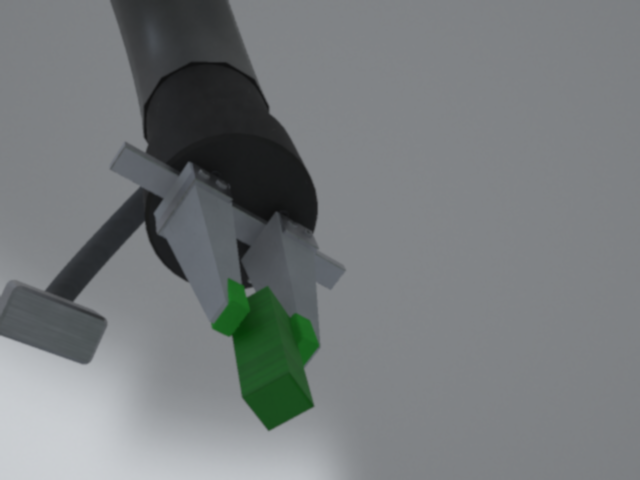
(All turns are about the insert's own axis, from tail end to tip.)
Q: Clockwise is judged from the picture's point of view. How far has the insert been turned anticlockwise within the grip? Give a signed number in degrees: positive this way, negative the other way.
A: -26
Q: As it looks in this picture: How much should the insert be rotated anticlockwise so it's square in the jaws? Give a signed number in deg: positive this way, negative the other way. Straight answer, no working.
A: 26
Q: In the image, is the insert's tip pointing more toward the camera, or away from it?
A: toward
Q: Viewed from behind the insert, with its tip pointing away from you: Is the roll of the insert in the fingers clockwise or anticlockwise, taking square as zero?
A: anticlockwise
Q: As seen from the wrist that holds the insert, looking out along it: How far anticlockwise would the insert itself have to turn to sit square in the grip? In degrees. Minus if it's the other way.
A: -26
